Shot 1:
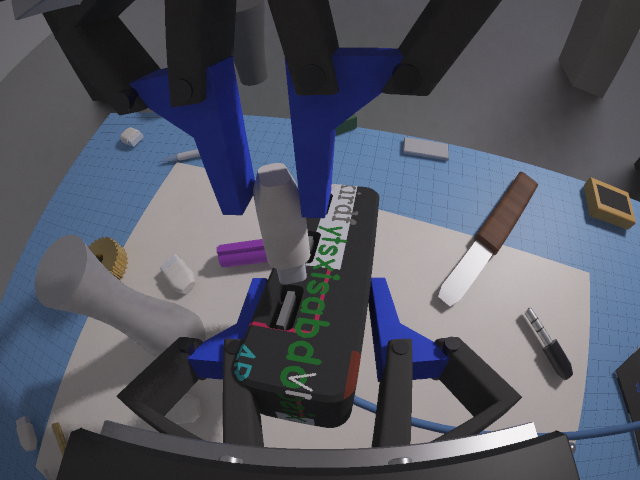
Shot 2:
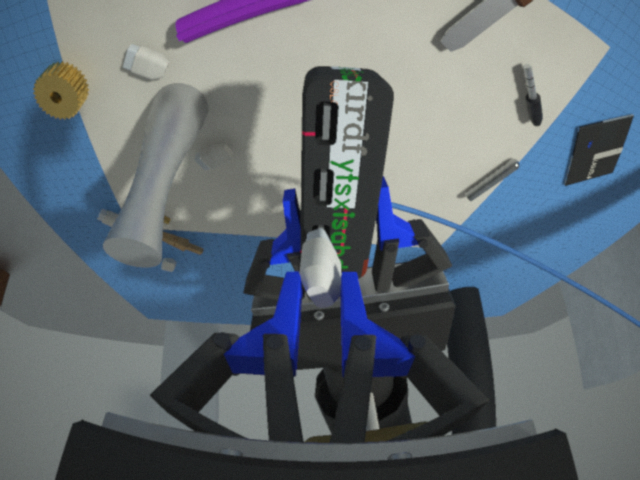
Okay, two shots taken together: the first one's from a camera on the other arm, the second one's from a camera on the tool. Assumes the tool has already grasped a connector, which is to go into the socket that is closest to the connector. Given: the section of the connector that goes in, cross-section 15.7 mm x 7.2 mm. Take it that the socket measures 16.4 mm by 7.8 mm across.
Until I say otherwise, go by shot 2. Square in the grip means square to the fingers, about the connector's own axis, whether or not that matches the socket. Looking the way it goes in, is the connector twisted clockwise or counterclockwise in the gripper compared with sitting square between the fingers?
It's twisted counterclockwise in the gripper.
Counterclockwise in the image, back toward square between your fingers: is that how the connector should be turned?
No
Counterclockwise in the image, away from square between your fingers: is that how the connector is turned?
Yes
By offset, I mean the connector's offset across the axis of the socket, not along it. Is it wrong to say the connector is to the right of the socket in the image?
No
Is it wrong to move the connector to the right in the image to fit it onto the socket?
Yes
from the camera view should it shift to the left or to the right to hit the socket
to the left
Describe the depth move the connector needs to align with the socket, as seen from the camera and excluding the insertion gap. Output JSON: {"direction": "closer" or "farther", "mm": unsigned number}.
{"direction": "farther", "mm": 6}
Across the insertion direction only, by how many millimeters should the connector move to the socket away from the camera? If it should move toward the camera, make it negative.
+6 mm
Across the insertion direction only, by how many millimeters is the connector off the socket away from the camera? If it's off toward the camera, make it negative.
-6 mm
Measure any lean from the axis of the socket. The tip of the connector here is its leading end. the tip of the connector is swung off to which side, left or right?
right
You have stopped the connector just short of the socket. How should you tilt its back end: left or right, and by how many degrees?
Right, 3°
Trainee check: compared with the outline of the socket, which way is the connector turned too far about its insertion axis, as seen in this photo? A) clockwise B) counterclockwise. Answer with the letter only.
B
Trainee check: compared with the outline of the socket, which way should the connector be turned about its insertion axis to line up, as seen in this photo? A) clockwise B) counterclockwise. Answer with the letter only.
A
